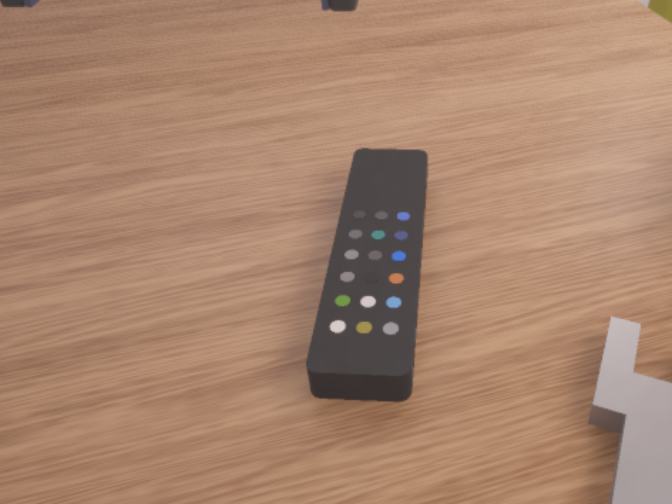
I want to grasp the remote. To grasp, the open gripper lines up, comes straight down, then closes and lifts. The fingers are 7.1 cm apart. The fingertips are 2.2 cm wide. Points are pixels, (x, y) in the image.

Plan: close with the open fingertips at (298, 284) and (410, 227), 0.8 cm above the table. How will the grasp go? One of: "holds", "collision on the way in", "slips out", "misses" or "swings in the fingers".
collision on the way in
